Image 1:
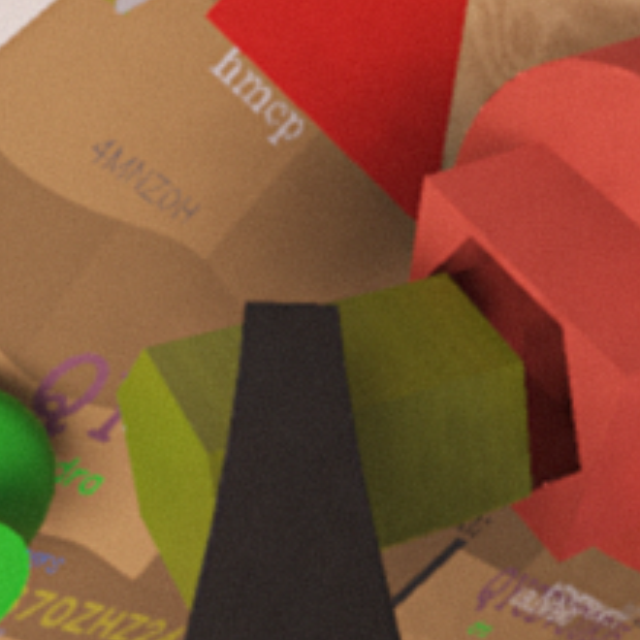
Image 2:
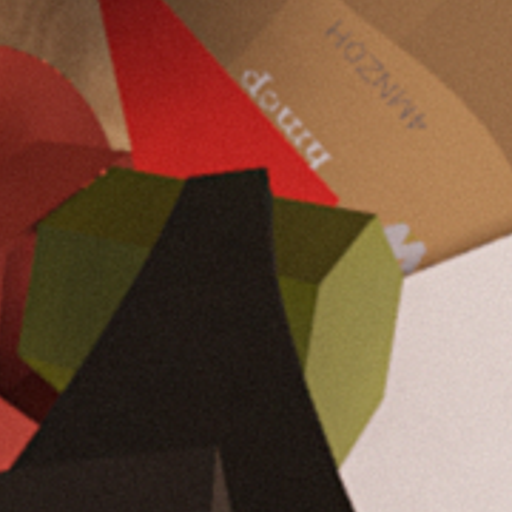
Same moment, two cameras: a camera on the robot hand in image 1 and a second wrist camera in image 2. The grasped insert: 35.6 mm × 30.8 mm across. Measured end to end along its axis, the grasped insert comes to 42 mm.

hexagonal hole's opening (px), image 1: (492,373)
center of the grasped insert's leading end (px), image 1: (456,402)
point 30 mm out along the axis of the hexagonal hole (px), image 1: (294,452)
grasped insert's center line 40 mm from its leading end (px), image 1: (183,484)
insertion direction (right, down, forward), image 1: [0.86, -0.34, 0.37]
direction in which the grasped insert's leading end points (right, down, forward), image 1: [0.88, -0.26, 0.40]
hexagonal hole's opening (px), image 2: (75,316)
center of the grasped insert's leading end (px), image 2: (93,284)
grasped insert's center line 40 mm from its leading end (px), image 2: (342,344)
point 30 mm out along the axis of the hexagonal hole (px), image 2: (245,352)
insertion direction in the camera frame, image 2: [-0.86, -0.10, 0.49]
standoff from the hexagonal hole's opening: 3.8 mm
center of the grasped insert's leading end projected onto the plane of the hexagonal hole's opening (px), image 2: (73,281)
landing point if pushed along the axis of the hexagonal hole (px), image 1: (479,393)

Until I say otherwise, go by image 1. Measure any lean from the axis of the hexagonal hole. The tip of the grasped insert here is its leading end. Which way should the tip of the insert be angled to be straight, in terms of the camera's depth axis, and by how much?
Toward the camera, 2°

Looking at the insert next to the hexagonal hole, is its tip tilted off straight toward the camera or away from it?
Its tip is tilted off away from the camera.

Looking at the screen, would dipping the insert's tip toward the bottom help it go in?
No

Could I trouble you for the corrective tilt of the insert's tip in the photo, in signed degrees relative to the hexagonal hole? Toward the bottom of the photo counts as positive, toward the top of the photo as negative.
-5°

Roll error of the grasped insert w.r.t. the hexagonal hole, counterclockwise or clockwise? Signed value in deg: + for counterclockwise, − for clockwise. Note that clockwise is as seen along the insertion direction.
0

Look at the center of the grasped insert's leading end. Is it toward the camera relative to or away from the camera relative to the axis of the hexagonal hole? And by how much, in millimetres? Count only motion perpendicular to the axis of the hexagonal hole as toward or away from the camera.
away, 5.2 mm

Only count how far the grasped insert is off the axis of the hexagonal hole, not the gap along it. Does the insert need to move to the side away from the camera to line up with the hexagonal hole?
No

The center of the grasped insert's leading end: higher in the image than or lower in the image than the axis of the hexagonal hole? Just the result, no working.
lower

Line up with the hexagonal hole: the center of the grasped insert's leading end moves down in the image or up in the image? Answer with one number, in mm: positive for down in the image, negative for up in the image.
-1.9

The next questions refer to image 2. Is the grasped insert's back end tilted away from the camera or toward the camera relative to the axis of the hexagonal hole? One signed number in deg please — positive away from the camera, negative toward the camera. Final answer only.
5
